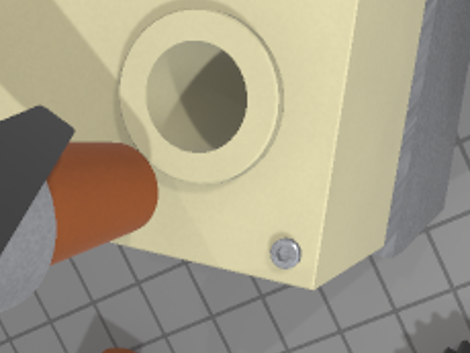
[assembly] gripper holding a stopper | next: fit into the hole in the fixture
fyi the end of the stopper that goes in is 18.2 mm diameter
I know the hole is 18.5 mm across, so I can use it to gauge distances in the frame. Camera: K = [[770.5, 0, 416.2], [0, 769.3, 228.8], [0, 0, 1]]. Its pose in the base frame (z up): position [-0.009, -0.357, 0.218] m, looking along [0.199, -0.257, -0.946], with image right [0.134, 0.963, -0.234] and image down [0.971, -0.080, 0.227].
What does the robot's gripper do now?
Tilt the stopper's tail end 2° toward the camera, pivoting on its tip. Shift the stopper 14 mm up in the image and 12 mm toward the camera. Then slide it straight in.
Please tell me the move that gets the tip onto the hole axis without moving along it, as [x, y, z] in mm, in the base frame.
[-13.3, 12.5, -1.4]
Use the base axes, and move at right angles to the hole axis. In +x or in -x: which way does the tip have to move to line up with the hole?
-x
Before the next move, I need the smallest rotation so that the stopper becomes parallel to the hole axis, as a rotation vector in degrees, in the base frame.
[-2, -1, 0]
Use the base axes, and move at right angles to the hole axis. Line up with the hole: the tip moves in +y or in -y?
+y
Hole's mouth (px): [195, 97]
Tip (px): [117, 188]
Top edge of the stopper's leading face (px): [111, 142]
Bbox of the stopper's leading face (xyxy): [78, 142, 158, 233]
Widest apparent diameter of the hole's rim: 113 px
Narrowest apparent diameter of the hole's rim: 101 px
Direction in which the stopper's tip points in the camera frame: [0.26, -0.17, 0.95]
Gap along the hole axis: 7 mm
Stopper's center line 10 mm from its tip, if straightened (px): [78, 194]
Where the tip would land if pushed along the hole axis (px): [141, 184]
